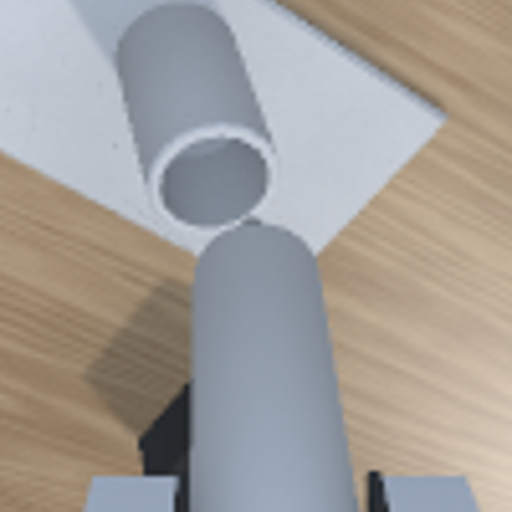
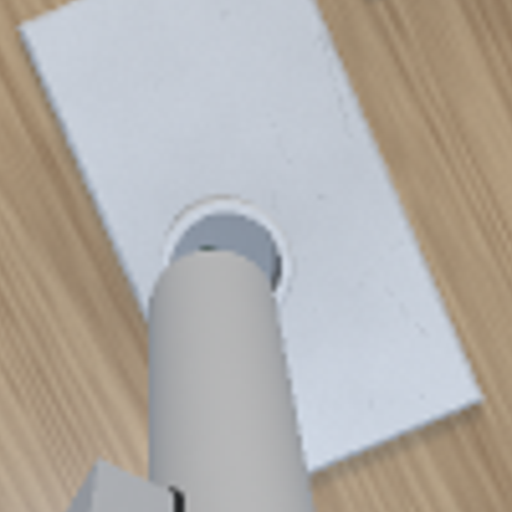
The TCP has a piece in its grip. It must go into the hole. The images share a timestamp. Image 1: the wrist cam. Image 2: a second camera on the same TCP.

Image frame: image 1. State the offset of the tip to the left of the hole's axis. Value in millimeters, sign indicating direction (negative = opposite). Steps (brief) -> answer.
Tip at (252, 224), hole at (214, 183)
Gap along the axis ≈ 8.7 mm
Pushed straight in, it lands at (239, 185)
Its miss has a component of 22.9 px right
Scale that way ≈ 7.54 px/mm
Offset = 22.9 / 7.54 = 3.0 mm
So: -3.0

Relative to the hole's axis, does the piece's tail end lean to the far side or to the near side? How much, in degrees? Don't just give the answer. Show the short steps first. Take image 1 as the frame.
If it were straight, the piece would be seen about 39° from end-on
It's seen about 22° from end-on
Its tail end leans 39 - 22 = 17° to the near side, so its tip points to the far side
So: near side, 17 degrees
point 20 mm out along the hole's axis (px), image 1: (243, 277)
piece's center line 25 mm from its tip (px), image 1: (258, 307)
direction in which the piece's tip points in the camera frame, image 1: [0.00, -0.39, 0.92]
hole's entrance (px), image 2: (226, 267)
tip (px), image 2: (207, 254)
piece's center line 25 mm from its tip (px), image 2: (214, 334)
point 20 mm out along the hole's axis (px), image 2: (229, 278)
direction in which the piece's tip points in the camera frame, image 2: [0.00, -0.39, 0.92]
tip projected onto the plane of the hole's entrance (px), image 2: (206, 250)
